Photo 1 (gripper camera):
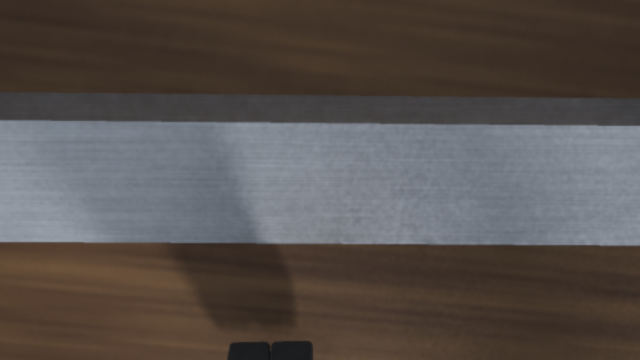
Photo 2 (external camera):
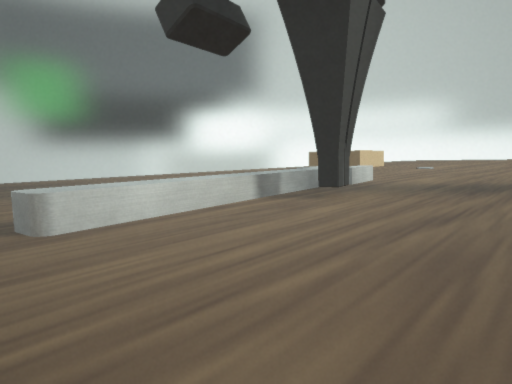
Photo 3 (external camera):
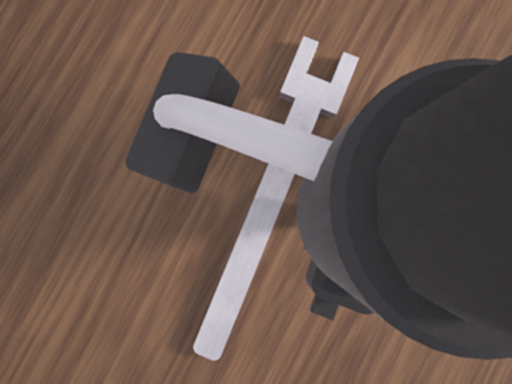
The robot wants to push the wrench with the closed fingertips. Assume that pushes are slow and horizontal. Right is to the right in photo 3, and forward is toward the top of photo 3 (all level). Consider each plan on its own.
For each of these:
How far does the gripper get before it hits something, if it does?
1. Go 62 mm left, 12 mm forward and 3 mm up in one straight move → About 28 mm
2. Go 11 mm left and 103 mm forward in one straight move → About 56 mm
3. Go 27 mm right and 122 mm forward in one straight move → About 79 mm
